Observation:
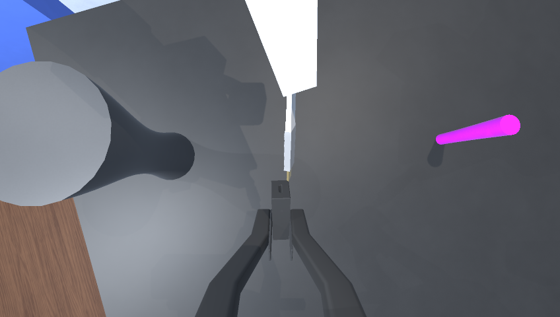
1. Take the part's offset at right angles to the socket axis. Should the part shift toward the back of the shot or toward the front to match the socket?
Toward the front

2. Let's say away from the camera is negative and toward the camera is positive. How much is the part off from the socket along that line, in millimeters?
-9.1 mm

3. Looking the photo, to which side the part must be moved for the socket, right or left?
Left
